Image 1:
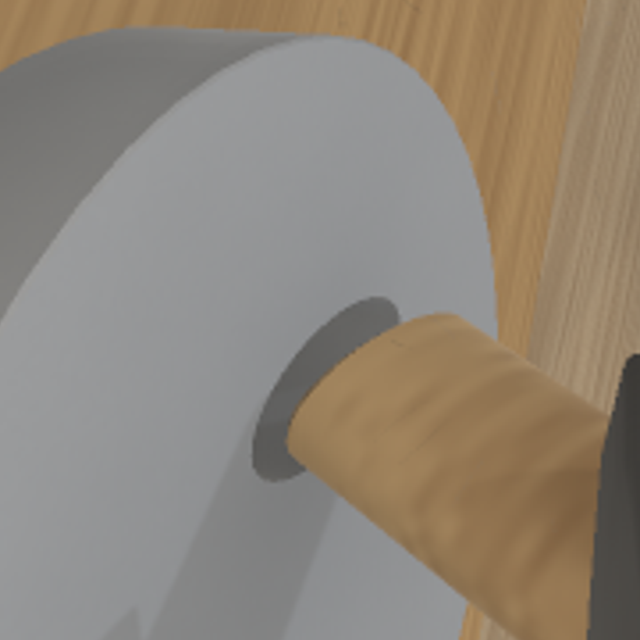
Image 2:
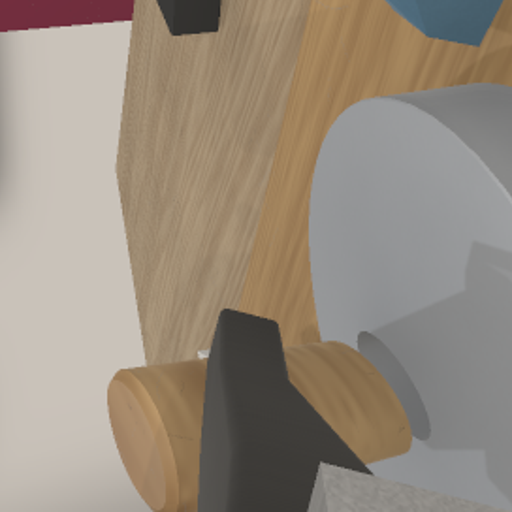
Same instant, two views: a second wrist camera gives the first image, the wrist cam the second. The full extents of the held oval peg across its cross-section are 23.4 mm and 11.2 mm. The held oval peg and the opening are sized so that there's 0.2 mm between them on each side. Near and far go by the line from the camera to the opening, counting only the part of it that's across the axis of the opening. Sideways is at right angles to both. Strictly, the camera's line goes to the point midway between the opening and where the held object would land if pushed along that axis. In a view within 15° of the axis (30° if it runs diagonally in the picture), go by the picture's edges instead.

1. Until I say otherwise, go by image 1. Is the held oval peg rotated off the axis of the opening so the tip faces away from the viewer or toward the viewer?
away
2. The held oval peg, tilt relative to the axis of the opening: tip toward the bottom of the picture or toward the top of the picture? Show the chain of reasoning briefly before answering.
Tip at (376, 376)
20 mm back along its center line: (542, 498)
If it were straight, that would be at (575, 406)
The difference has a component of 95.6 px toward the bottom of the picture
At about 13.86 px/mm, that's 95.6 / 13.86 = 6.9 mm
Its tail end leans asin(6.9 / 20) = 20° that way, so its tip points toward the top of the picture
Answer: up
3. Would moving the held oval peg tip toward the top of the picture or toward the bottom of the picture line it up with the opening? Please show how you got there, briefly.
Tip at (376, 376), opening at (333, 382)
Gap along the axis ≈ 4.5 mm
Pushed straight in, it lands at (334, 370)
Its miss has a component of 12.4 px toward the top of the picture
Scale that way ≈ 12.55 px/mm
Offset = 12.4 / 12.55 = 1.0 mm
Answer: down
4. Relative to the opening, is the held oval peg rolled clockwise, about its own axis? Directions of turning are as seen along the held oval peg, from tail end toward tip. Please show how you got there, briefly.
Across its tip, its midline runs from (364, 422) to (388, 330)
Matched to the opening, that would run from (367, 421) to (385, 332)
So it's rolled about 5° clockwise
Answer: yes
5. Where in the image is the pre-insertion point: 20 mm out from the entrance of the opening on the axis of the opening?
(527, 412)
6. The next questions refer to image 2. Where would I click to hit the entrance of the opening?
(390, 381)
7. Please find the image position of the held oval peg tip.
(367, 392)
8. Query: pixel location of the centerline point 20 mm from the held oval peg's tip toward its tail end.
(276, 410)
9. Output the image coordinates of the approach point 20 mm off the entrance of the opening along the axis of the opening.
(285, 413)
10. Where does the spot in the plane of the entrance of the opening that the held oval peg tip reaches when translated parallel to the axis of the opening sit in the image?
(389, 385)
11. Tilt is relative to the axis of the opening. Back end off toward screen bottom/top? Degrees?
Toward screen top, 3°
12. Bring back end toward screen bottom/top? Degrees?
Toward screen bottom, 3°
